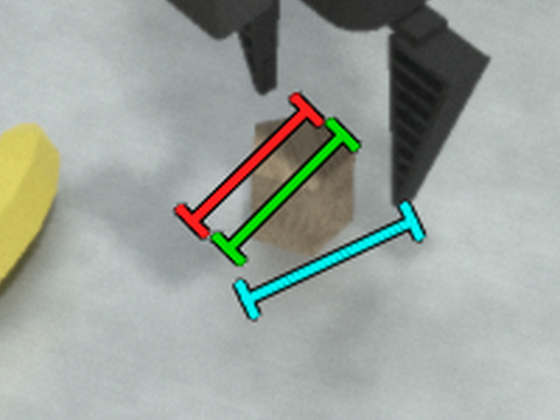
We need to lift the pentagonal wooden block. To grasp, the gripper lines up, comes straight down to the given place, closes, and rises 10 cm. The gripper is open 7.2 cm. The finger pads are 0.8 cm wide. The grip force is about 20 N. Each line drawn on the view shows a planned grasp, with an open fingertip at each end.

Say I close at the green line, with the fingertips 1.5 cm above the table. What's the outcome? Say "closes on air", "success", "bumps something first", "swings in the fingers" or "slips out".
success
